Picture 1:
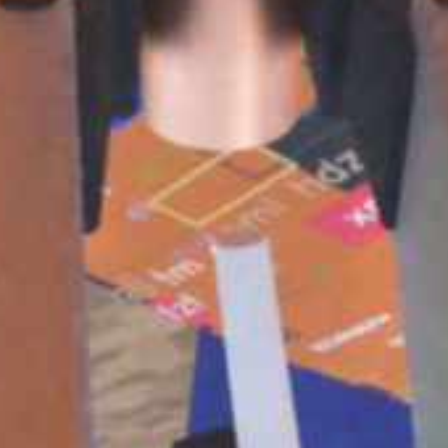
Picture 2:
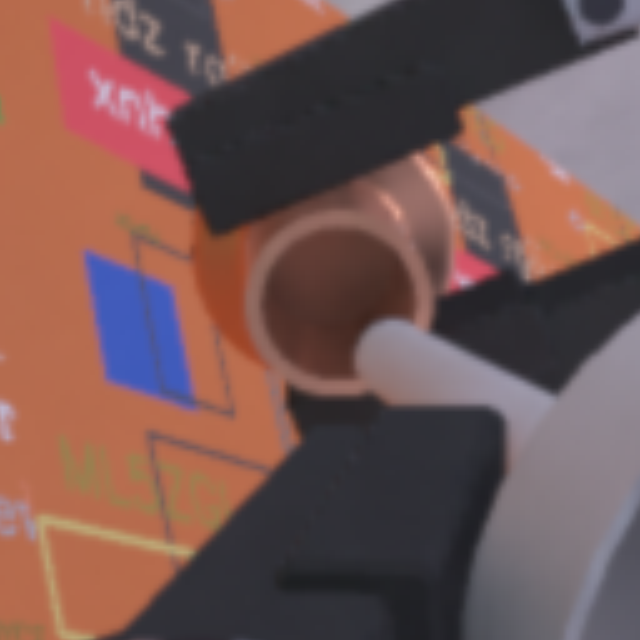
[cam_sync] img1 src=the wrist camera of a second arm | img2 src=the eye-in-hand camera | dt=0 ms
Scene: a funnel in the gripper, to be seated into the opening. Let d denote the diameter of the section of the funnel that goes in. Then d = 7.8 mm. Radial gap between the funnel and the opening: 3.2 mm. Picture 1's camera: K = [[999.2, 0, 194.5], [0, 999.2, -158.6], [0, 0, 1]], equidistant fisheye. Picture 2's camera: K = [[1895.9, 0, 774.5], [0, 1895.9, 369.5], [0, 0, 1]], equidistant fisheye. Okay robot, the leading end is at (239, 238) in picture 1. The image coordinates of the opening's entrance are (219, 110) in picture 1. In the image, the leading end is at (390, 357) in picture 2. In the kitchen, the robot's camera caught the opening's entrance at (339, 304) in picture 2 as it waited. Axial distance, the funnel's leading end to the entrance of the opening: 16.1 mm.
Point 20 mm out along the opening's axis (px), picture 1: (215, 251)
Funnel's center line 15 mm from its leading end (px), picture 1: (254, 348)
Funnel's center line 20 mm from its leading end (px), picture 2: (490, 419)
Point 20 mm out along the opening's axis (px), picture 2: (352, 350)
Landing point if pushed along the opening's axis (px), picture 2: (376, 319)
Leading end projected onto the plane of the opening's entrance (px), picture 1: (244, 122)

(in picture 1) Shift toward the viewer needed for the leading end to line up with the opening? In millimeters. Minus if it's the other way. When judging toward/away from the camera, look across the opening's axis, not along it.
-2

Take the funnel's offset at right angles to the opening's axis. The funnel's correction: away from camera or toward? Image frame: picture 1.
Away from the camera.

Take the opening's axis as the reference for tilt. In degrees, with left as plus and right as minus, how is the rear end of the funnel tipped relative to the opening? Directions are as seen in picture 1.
-9°

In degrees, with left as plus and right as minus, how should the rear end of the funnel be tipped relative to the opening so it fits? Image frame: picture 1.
+9°

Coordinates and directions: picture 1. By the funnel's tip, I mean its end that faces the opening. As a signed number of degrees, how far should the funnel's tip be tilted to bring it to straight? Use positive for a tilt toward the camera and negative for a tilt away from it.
+14°

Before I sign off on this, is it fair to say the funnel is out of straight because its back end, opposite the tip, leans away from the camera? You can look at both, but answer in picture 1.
No

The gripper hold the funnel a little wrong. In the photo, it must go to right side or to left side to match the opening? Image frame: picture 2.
Left side

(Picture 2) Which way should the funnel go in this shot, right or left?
It should go left.

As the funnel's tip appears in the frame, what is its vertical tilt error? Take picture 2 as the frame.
Tip tilted up

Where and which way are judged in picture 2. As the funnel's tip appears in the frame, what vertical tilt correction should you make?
Tip tilted down
